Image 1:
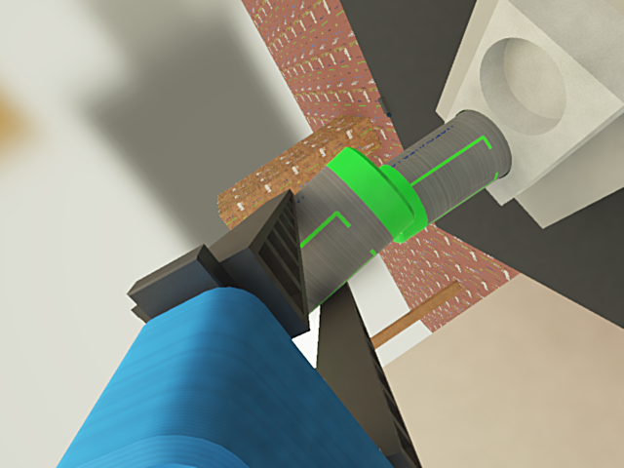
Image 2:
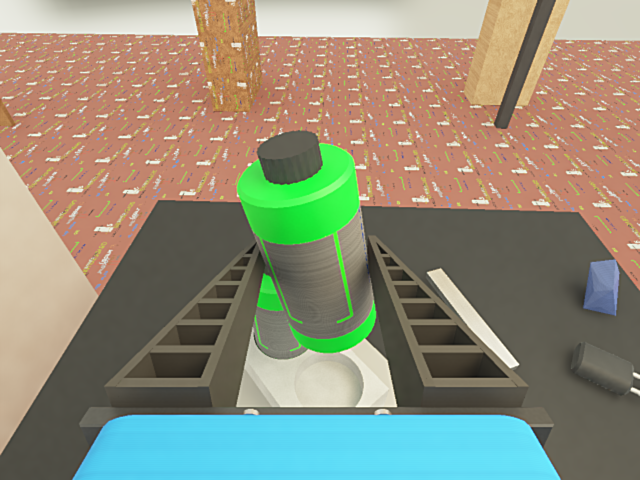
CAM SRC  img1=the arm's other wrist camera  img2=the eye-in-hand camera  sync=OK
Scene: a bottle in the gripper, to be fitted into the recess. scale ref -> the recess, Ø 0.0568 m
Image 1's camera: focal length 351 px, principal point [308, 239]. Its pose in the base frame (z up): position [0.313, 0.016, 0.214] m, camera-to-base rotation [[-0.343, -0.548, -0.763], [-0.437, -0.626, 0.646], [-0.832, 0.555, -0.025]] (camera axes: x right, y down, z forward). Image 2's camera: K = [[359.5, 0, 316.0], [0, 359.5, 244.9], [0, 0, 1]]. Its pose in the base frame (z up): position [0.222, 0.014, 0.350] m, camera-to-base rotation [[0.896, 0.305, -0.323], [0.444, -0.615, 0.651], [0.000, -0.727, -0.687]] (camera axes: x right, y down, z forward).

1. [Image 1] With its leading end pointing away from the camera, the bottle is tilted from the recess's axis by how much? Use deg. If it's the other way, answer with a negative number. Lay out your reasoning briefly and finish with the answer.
If it were straight, the bottle would be seen about 74° from end-on
It's seen about 81° from end-on
Its rear end leans 81 - 74 = 7° away from the camera, so its leading end points towards the camera
Final answer: -7
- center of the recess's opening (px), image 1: [518, 89]
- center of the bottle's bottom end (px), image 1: [381, 182]
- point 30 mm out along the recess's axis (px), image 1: [473, 119]
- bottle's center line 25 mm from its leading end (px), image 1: [347, 214]
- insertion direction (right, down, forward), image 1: [0.83, -0.55, 0.02]
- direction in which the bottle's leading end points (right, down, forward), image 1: [0.73, -0.67, -0.11]
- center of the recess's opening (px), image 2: [328, 382]
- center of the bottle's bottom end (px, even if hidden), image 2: [332, 317]
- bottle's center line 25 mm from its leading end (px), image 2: [325, 291]
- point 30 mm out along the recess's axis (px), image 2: [329, 363]
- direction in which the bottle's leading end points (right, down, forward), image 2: [0.19, 0.75, 0.63]
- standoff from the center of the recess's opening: 92.4 mm
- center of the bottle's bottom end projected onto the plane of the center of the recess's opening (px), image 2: [329, 385]
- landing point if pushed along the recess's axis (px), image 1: [521, 89]

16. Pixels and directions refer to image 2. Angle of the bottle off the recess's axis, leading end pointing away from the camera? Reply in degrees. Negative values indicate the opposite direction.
-3

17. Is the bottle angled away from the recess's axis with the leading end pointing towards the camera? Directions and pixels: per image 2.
yes
